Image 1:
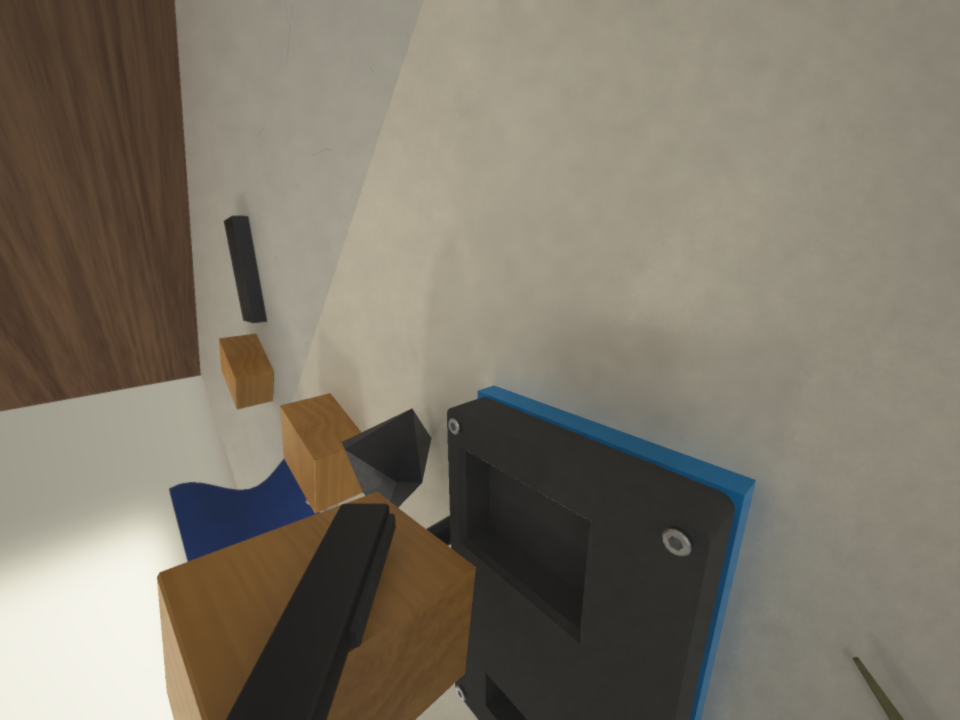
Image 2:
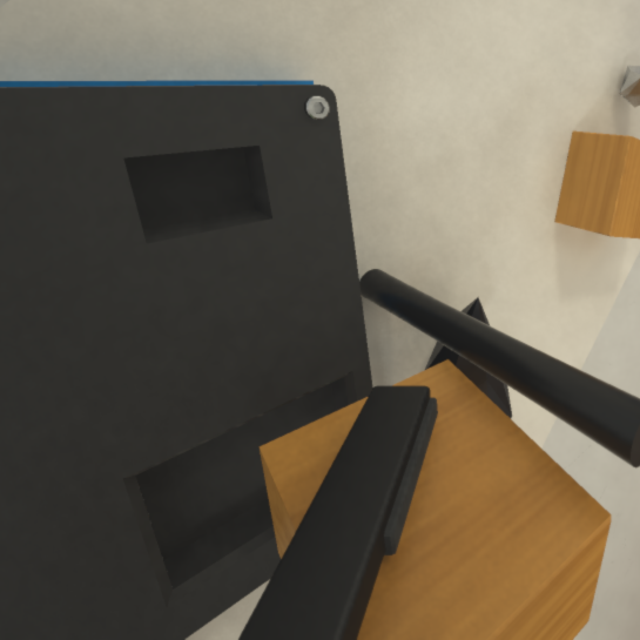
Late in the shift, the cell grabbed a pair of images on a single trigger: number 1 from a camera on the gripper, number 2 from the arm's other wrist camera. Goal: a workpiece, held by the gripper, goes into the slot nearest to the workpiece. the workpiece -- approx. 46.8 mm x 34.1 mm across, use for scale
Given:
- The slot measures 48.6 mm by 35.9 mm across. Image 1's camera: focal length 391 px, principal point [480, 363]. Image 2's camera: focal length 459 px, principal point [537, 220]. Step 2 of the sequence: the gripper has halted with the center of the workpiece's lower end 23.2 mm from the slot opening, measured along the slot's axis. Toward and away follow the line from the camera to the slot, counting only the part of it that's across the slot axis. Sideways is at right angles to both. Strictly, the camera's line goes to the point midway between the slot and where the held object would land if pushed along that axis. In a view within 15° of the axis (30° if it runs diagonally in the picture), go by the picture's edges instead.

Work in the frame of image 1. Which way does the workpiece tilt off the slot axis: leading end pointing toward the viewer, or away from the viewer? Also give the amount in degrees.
away, 8°

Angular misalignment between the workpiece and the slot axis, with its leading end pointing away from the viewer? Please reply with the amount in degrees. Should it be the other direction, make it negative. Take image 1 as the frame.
+8

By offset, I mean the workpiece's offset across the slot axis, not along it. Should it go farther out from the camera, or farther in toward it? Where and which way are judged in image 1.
Farther in toward the camera, 21.0 mm.

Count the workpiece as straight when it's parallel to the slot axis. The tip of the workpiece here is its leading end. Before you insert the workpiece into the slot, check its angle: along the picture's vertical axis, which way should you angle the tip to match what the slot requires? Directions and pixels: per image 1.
Up

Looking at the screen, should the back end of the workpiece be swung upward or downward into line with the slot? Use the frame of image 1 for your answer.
downward
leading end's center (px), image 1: [418, 572]
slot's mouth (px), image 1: [512, 534]
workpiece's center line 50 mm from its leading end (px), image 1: [233, 682]
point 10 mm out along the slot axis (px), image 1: [489, 550]
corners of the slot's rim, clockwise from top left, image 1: [461, 452], [585, 525], [576, 634], [462, 540]
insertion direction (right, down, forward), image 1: [0.74, -0.20, 0.64]
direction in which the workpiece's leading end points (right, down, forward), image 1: [0.68, -0.09, 0.73]
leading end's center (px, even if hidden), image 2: [368, 446]
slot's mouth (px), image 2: [269, 477]
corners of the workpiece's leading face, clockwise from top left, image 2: [261, 445], [445, 360], [443, 447], [280, 546]
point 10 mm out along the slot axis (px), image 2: [283, 498]
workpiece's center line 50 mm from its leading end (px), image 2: [486, 619]
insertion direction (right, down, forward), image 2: [-0.74, -0.20, 0.64]
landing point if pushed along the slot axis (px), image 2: [328, 406]
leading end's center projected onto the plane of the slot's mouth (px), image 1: [474, 536]

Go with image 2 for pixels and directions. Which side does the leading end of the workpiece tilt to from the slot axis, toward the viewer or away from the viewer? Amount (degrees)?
toward, 6°

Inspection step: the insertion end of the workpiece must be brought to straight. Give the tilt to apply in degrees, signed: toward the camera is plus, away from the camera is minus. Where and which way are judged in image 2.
-6°
